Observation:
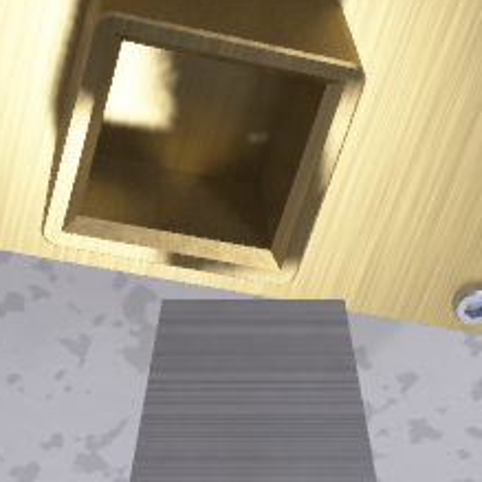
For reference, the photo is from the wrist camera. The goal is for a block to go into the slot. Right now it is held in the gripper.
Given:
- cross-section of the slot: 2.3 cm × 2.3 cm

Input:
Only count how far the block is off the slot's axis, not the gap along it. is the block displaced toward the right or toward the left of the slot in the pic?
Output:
toward the right
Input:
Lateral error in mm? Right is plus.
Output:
3.7 mm
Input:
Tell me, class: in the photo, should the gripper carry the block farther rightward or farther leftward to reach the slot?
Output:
It should carry it farther leftward.
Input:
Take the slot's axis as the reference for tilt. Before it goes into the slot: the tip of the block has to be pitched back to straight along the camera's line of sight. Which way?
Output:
Toward the lens
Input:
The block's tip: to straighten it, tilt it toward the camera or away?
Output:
Toward, by 15°.
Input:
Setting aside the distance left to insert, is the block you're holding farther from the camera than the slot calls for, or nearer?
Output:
Farther
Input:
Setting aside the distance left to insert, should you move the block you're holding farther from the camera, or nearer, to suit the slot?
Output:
Nearer
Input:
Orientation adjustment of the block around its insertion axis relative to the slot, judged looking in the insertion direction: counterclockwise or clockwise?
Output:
clockwise
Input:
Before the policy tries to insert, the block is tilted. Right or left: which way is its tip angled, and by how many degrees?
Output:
Right, 3 degrees
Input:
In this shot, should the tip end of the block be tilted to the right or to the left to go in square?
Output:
It should be tilted to the left.
